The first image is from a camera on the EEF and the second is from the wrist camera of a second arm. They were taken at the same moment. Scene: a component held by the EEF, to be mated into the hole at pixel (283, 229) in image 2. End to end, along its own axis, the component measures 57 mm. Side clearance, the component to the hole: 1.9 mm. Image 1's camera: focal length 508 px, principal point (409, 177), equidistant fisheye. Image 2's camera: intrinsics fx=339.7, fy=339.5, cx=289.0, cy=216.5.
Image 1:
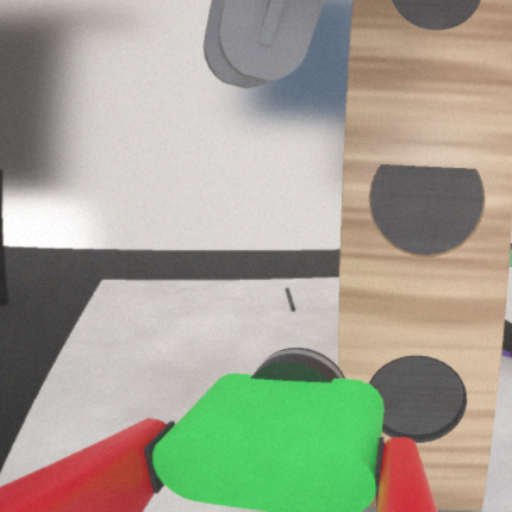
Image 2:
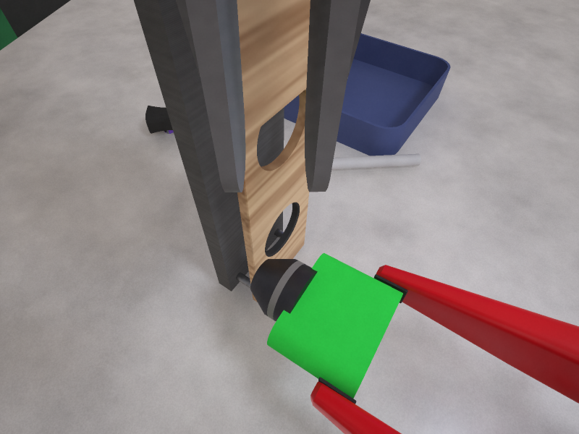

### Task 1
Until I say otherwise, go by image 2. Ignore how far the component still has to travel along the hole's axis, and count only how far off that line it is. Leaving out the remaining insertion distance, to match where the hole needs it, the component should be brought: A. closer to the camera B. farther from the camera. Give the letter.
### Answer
B

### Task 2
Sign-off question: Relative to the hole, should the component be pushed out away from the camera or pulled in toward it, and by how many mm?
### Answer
Out away from the camera, 24.5 mm

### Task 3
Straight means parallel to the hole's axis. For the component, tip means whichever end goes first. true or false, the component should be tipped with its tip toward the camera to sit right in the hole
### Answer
true

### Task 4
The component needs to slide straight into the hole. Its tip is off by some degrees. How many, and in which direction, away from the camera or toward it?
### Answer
2 degrees, away from the camera.

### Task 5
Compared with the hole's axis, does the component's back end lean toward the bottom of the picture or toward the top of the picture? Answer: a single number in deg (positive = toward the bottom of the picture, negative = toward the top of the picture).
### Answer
-2

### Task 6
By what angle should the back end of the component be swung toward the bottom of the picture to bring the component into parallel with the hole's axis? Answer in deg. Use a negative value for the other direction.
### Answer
+2
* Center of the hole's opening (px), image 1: (416, 401)
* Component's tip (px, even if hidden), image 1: (308, 378)
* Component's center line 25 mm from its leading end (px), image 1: (290, 413)
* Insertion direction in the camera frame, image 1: [0.02, -0.03, 1.00]
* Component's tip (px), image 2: (261, 275)
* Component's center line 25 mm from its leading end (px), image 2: (309, 303)
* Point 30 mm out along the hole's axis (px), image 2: (331, 256)
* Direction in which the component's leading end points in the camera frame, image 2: [-0.84, -0.41, 0.35]
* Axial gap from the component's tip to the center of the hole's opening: 10.8 mm
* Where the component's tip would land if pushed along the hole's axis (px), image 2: (242, 263)
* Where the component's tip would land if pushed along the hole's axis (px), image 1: (315, 365)

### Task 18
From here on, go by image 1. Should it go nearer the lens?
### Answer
No

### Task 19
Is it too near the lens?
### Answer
Yes

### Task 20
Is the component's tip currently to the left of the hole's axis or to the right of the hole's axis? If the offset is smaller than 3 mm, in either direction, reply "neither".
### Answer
Left

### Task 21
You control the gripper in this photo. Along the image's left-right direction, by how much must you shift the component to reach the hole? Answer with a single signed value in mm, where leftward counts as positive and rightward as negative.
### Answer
-34.4 mm
